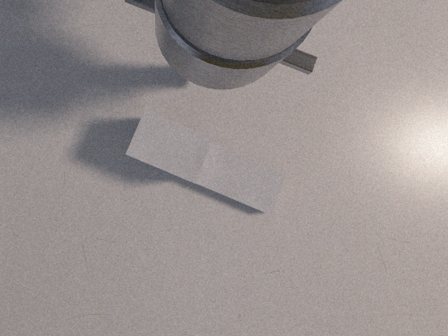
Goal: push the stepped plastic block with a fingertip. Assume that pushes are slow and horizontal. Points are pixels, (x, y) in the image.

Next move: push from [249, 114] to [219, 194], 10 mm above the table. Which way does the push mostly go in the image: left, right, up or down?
down

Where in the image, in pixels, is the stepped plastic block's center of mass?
[188, 156]

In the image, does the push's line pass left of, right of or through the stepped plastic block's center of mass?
Right of it

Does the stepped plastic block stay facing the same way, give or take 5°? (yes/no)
no
